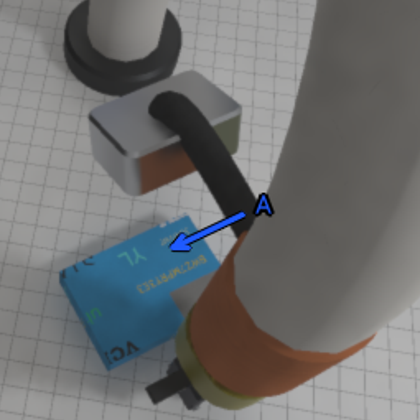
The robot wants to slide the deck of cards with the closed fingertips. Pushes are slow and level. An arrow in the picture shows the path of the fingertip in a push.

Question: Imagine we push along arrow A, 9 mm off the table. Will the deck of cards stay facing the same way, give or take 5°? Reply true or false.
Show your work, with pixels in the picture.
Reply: The push goes from [242, 214] to [173, 247].
In the picture, it goes mostly left.
The center of mass is at [148, 289].
The push's line passes above the center of mass.
Pushing left, above the center of mass, turns it counterclockwise.
Answer: false
